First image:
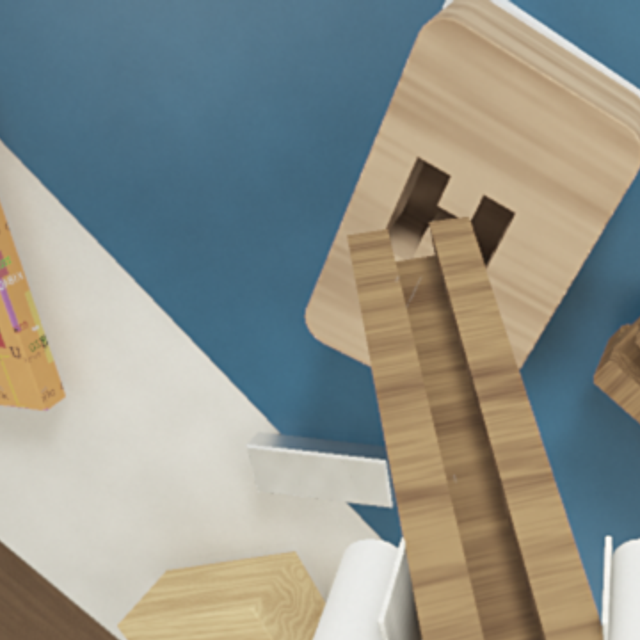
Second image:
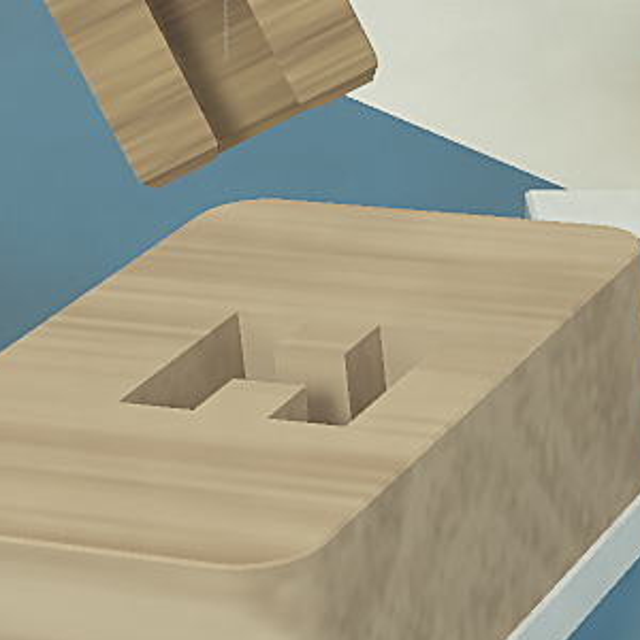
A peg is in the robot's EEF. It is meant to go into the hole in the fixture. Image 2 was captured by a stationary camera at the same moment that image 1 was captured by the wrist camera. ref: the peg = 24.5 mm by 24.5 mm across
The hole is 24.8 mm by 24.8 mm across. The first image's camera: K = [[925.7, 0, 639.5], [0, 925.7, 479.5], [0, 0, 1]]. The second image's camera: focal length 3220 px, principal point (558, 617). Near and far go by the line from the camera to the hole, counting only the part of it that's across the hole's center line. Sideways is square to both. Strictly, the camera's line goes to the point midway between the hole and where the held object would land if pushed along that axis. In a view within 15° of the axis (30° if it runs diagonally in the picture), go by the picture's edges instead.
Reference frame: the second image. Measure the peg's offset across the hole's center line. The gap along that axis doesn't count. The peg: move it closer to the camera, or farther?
Farther

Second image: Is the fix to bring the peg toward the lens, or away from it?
Away from the lens, 0.8 mm.

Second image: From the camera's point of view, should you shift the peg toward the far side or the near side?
The far side

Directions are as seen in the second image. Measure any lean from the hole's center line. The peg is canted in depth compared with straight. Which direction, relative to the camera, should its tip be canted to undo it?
Away from the camera

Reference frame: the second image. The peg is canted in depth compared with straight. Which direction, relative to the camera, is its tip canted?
Toward the camera

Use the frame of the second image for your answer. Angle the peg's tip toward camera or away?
away

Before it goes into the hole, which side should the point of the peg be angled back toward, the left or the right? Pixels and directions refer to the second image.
It should be angled back toward the left.
